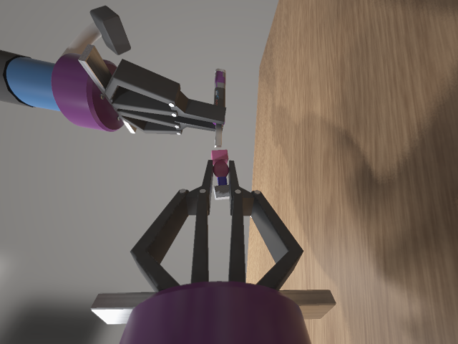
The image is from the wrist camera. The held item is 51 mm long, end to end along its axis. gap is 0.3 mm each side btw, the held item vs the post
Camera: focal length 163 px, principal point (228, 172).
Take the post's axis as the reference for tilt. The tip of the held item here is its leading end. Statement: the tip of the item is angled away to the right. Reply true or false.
false
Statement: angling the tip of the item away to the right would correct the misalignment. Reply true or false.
true
